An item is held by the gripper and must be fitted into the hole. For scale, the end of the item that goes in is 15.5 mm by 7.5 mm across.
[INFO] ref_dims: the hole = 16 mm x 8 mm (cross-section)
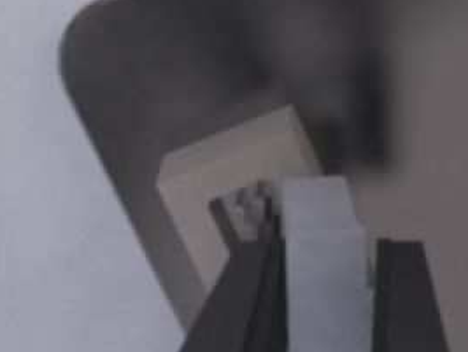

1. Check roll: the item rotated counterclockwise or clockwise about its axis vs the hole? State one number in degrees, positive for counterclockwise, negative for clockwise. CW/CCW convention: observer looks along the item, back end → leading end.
-21
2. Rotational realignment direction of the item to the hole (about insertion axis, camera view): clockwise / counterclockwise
counterclockwise
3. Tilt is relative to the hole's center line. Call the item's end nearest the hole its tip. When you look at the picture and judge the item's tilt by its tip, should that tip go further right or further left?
The tip should go further right.
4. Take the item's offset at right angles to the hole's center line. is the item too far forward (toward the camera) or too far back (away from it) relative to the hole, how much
too far forward, 1.5 mm
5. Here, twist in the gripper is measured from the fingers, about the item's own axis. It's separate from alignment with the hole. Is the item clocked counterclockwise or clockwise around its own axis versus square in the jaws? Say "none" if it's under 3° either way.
none
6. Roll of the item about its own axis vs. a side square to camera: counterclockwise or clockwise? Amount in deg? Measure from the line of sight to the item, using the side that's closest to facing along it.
Clockwise, 8°
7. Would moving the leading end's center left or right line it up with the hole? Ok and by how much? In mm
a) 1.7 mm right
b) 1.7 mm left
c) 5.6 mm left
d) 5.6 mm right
c
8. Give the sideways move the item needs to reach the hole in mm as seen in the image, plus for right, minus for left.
-5.6 mm
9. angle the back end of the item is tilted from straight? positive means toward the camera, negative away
+2°
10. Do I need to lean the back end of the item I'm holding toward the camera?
No.
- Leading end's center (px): (314, 239)
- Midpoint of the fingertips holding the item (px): (332, 291)
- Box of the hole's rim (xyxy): [205, 176, 324, 318]
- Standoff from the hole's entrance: 0.7 mm
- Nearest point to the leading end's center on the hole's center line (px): (265, 251)
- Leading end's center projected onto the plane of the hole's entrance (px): (314, 237)
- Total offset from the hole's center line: 5.8 mm
